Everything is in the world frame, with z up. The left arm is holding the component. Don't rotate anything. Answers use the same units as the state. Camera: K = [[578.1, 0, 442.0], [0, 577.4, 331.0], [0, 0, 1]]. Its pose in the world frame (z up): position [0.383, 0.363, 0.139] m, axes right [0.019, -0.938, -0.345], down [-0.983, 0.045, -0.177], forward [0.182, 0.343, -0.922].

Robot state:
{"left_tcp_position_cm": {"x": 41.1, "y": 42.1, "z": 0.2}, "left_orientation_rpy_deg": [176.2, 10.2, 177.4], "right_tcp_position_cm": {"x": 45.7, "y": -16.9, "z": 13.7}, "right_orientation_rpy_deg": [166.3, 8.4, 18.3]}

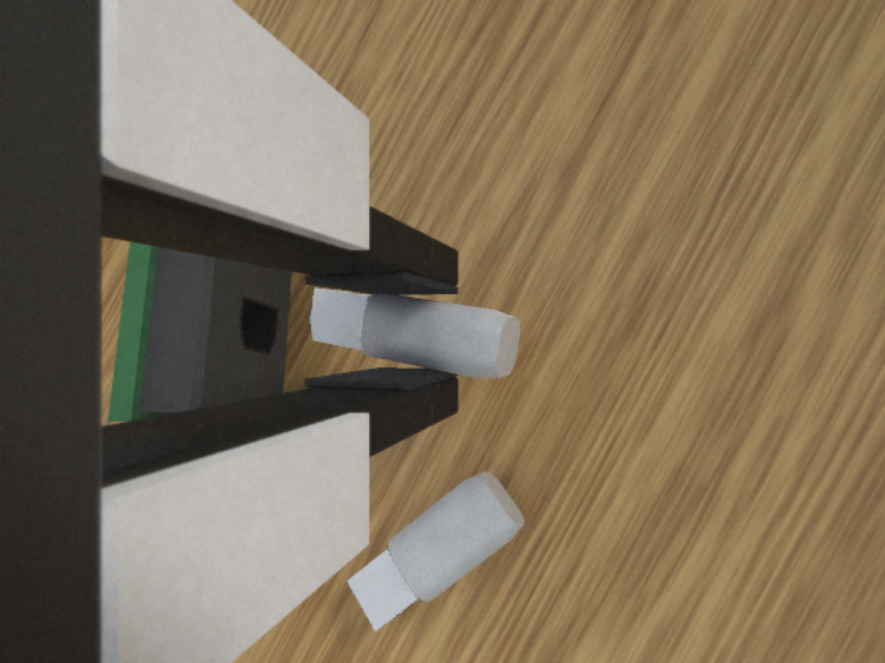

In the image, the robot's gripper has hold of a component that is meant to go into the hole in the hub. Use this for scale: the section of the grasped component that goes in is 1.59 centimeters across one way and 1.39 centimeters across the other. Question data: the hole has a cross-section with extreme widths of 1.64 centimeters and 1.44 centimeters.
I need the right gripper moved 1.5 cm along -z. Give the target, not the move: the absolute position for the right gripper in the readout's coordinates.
{"x": 45.7, "y": -16.9, "z": 12.2}
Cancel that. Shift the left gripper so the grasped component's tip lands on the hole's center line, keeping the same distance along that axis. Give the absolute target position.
{"x": 41.2, "y": 42.1, "z": -1.2}
